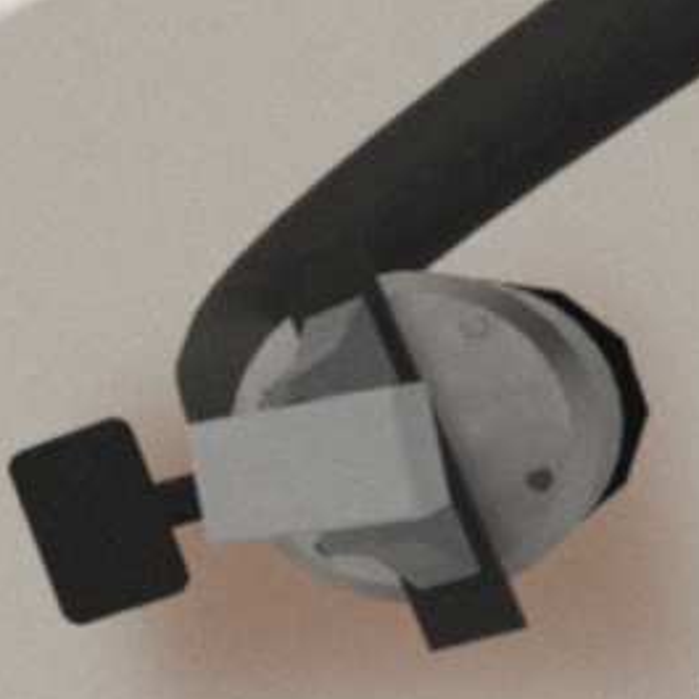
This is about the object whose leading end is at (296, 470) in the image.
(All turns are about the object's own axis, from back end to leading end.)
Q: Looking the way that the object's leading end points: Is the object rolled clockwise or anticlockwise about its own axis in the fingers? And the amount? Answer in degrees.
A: anticlockwise, 11°
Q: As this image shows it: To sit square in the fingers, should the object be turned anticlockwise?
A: yes
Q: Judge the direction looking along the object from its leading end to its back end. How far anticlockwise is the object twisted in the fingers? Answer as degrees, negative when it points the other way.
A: -11
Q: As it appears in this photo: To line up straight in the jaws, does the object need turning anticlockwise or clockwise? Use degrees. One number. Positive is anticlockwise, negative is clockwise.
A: 11
